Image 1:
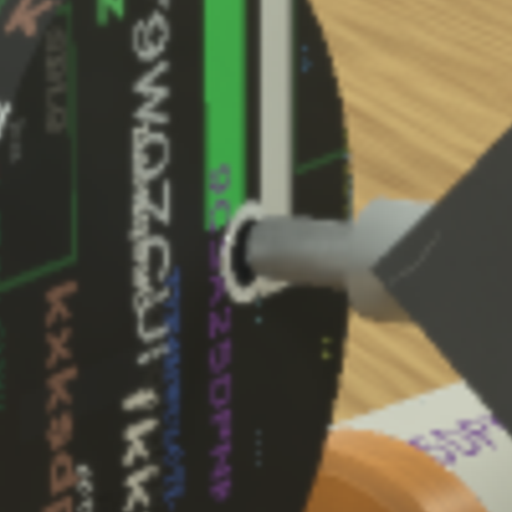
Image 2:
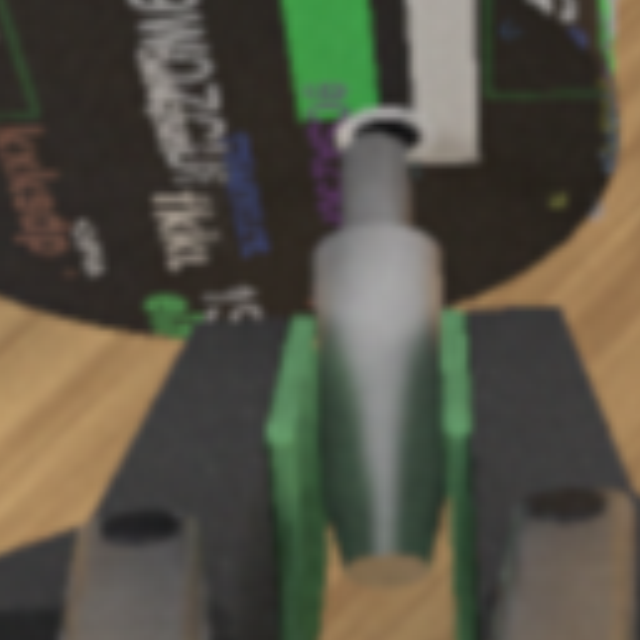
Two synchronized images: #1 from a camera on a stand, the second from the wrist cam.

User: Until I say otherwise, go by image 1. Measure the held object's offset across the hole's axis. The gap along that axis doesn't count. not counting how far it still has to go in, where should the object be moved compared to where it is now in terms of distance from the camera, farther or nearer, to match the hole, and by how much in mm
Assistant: farther, 1.3 mm
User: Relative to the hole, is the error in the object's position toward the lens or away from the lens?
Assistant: Toward the lens
